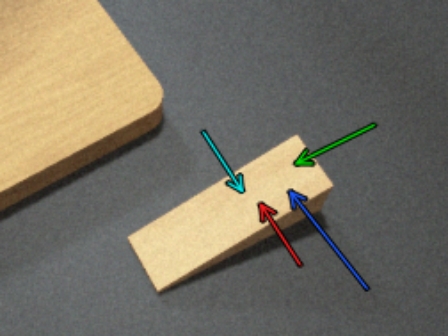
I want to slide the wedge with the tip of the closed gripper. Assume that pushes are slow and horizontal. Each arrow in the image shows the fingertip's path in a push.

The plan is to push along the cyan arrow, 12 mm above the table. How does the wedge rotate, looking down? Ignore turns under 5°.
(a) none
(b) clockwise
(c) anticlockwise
a
